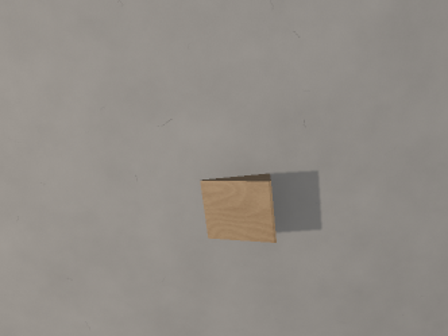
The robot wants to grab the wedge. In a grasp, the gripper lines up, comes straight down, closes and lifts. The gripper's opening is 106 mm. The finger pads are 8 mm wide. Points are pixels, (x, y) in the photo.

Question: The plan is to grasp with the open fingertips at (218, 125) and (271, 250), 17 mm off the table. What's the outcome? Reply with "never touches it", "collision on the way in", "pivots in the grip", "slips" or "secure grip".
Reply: secure grip
